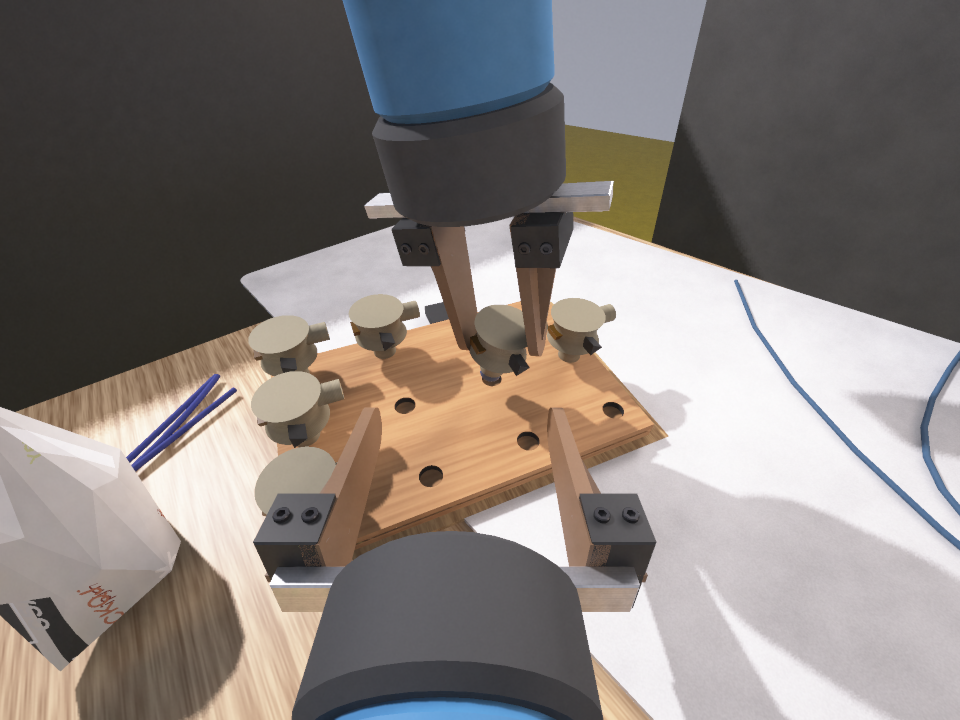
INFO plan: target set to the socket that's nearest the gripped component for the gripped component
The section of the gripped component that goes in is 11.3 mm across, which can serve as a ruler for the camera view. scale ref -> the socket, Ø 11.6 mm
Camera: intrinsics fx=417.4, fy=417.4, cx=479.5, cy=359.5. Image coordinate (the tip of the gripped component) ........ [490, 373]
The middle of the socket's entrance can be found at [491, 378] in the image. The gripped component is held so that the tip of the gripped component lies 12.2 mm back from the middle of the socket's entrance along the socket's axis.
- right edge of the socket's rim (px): [501, 379]
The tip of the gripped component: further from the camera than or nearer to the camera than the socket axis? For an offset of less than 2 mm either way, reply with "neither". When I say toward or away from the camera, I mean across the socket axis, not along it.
nearer
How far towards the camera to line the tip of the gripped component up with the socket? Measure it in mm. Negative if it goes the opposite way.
-7.4
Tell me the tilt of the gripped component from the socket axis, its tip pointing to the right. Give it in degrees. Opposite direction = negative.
-10.3
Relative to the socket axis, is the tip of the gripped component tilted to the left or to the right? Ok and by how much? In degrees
left, 10.3°
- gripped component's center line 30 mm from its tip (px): [502, 337]
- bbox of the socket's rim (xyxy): [481, 371, 501, 386]
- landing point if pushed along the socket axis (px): [489, 388]
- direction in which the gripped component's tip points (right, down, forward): [-0.18, 0.63, 0.76]
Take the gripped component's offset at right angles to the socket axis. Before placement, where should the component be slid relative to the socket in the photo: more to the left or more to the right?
It should be slid more to the right.
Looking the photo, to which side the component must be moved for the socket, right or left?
Right
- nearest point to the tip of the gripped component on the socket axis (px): [492, 364]
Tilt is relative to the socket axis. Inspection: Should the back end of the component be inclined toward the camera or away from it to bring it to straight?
The back end should be inclined 4.4° away from the camera.
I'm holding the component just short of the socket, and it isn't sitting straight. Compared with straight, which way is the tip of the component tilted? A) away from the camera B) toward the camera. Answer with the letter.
A
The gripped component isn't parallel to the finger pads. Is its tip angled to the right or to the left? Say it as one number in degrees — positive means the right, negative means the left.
-21.6
